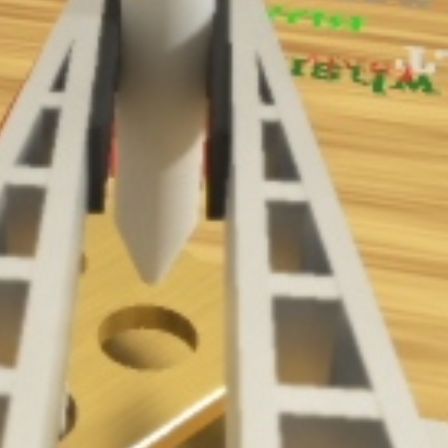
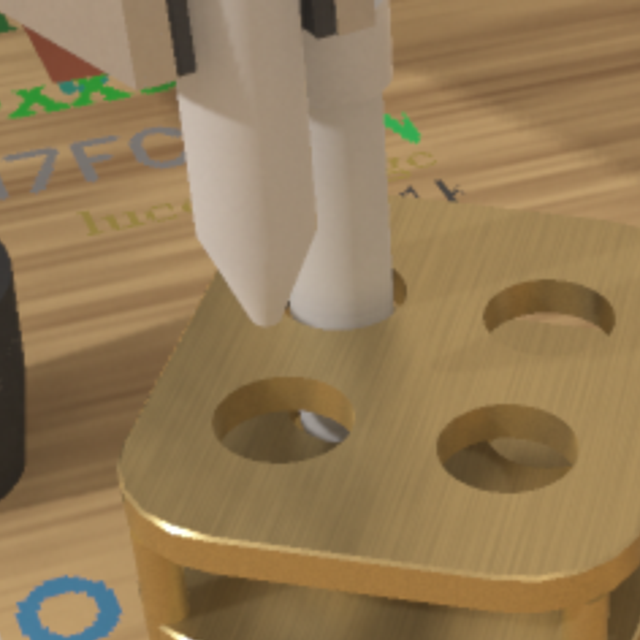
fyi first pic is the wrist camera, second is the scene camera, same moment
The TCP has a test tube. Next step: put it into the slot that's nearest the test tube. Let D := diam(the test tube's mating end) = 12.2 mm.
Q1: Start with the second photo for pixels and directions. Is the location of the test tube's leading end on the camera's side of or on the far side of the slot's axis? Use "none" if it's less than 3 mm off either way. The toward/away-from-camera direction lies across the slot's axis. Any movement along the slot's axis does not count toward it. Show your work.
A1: The second photo: leading end at (266,318), slot at (283,418)
The first photo: leading end at (151,278), slot at (147,336)
Let g be the gap along the axis, d the offset away from the second photo's camera, and s the offset to the right in the second photo
s ≈ -0.7 mm
In the second photo it looks 10.6 mm out along the axis: 0.8 g + 0.6 d = 10.6
In the first photo it looks 8.4 mm out along the axis: 0.77 g - 0.58 d + 0.25 s = 8.4
Solving: g = 12.2 mm, d = 1.4 mm
=> none
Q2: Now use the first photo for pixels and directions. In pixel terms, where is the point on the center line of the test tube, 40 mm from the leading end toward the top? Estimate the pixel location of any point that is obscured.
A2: (165,34)
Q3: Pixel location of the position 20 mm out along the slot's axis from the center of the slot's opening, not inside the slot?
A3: (153,228)
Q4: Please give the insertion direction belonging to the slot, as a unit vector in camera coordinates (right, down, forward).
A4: [-0.04, 0.86, 0.51]
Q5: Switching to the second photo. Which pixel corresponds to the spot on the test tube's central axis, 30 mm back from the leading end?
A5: (237,51)
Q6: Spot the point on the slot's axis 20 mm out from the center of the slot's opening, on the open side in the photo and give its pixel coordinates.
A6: (267,261)
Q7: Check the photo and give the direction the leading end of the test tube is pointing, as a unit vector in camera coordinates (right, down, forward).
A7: [-0.03, 0.69, 0.72]
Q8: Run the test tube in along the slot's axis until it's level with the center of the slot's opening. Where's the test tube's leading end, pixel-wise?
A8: (276,411)
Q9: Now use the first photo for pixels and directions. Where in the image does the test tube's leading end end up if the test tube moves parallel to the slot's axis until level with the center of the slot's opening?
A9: (147,343)
